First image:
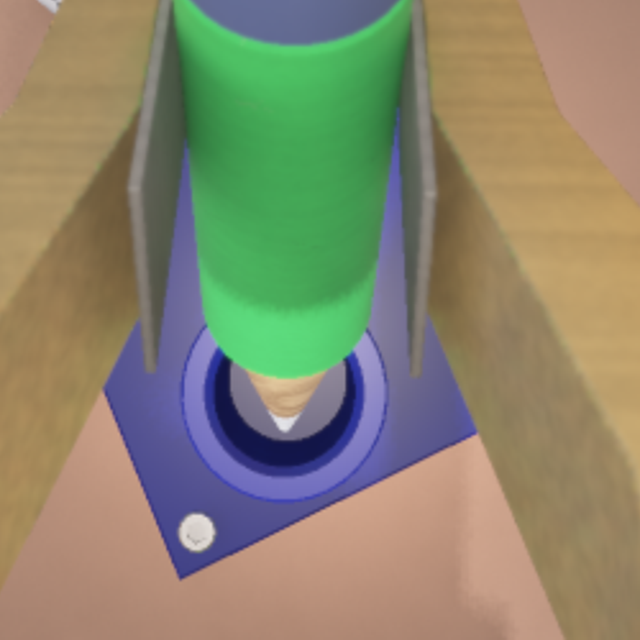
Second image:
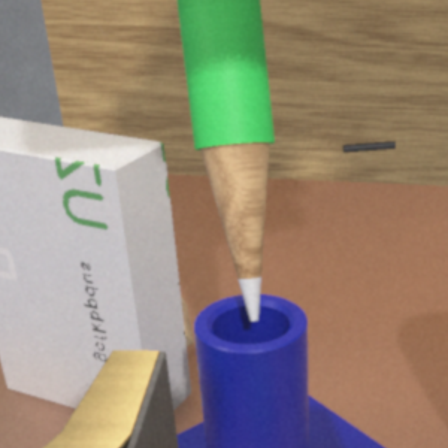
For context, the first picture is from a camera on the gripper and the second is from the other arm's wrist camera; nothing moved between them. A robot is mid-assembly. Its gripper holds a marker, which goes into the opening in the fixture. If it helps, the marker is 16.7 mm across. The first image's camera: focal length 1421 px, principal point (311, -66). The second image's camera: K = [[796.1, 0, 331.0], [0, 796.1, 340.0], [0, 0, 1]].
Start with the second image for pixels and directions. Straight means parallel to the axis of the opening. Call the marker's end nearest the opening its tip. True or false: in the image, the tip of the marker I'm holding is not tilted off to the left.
True
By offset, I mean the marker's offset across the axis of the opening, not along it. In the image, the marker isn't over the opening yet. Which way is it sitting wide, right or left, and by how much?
Right, 0.8 mm
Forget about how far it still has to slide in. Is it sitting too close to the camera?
Yes
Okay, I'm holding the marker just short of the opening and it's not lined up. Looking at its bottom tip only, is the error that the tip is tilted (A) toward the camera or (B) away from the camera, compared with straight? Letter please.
A
